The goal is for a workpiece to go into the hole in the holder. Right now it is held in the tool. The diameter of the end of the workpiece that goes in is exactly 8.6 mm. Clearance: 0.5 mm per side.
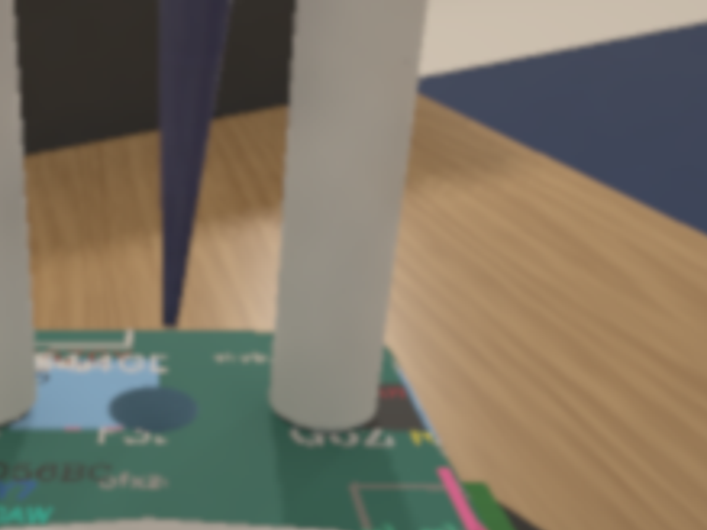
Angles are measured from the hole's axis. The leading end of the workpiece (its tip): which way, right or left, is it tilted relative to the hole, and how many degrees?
Left, 4°
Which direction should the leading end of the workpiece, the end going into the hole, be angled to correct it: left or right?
right
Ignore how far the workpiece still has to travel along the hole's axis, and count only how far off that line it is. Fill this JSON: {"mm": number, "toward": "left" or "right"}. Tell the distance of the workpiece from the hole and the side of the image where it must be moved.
{"mm": 2, "toward": "left"}
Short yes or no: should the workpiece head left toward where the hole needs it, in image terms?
Yes
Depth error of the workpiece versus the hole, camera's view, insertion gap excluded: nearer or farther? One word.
nearer
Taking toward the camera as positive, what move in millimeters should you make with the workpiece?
-2 mm
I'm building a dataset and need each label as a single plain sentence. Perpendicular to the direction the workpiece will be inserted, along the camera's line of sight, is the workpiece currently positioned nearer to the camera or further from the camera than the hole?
It is positioned nearer to the camera.
